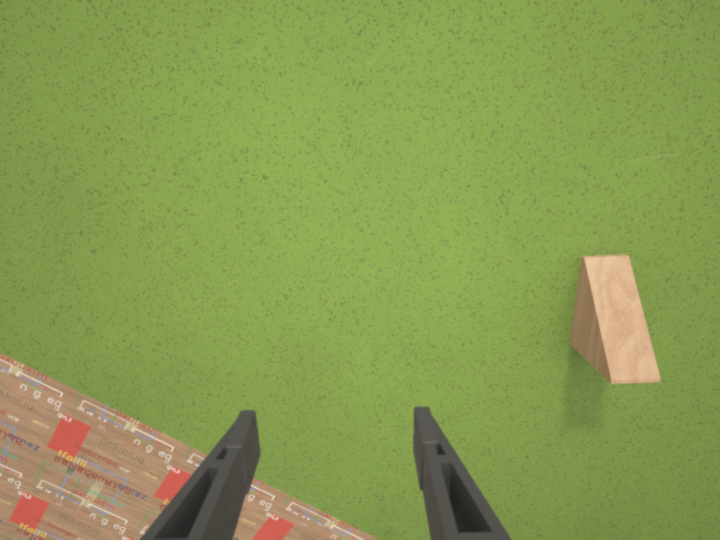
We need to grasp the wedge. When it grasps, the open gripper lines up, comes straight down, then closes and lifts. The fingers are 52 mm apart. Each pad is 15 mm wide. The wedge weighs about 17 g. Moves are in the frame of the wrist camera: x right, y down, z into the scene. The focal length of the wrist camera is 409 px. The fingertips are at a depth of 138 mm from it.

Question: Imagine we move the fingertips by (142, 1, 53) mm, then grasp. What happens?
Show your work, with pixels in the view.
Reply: Open fingertips: (591, 388) and (703, 386)
Their height above the table: 47 mm
Way in: clear.
Between the pads: nothing. They close 7 mm short of it.
Answer: The fingers miss it, and close on air.
